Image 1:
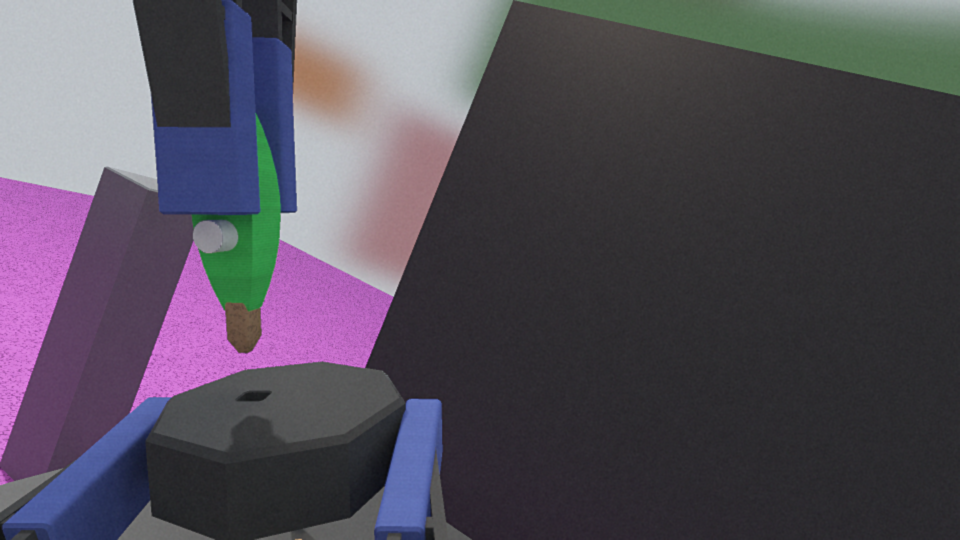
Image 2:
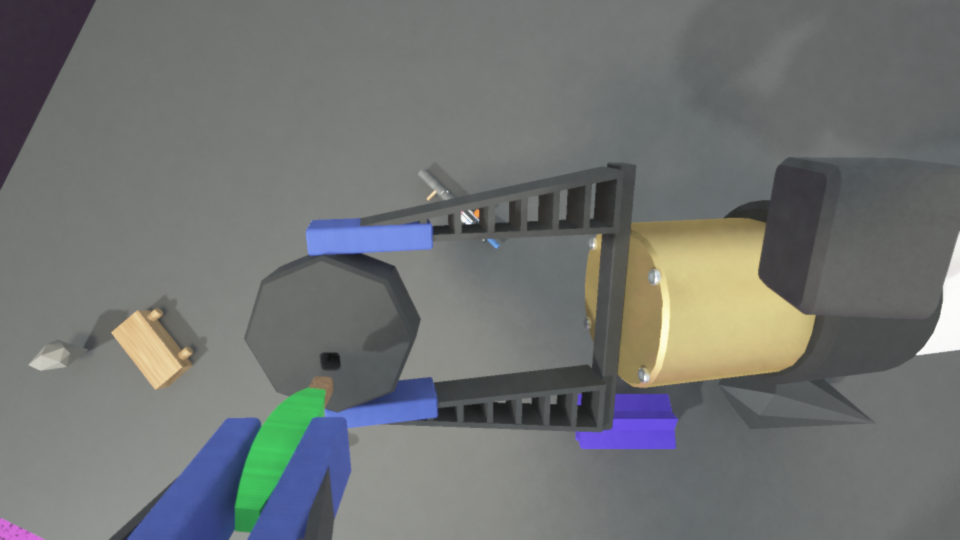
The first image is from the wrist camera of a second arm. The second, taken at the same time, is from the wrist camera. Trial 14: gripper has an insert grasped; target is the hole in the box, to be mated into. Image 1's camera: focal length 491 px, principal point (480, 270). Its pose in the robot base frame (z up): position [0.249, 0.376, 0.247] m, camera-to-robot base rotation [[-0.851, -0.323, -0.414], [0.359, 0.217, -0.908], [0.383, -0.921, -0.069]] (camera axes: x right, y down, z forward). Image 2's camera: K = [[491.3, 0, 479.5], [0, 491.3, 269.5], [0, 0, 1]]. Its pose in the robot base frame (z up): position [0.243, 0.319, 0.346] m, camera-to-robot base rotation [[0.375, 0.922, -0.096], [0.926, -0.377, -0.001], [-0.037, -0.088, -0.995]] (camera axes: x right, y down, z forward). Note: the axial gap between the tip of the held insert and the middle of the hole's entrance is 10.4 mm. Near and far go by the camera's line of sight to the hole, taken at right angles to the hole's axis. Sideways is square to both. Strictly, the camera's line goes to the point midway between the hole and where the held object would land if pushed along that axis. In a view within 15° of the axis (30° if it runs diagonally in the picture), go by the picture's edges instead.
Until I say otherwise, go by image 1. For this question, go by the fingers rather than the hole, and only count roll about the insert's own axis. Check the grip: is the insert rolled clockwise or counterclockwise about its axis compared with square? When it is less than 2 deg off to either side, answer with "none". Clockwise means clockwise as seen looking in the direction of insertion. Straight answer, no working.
clockwise

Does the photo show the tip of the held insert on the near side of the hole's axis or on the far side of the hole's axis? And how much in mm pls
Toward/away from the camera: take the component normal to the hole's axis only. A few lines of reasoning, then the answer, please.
Image 1: tip at (245, 352), hole at (253, 395)
Image 2: tip at (326, 380), hole at (330, 361)
Let g be the gap along the axis, d the offset away from image 1's camera, and s the offset to the right in image 1
s ≈ -1.2 mm
In image 1 it looks 9.4 mm out along the axis: 0.94 g + 0.34 d = 9.4
In image 2 it looks 1.7 mm across the axis (right is positive): -0.53 d - 0.84 s = 1.7
Solving: g = 10.5 mm, d = -1.3 mm
So: 1.3 mm to the near side

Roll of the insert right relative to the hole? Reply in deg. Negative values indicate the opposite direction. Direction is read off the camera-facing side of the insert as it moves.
-8
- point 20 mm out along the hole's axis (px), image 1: (249, 306)
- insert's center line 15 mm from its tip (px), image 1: (241, 282)
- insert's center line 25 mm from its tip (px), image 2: (296, 433)
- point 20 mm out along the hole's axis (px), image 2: (309, 396)
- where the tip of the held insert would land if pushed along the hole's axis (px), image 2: (336, 362)
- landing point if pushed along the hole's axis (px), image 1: (248, 398)

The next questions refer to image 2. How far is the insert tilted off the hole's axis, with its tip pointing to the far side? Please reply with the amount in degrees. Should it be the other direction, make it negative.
0
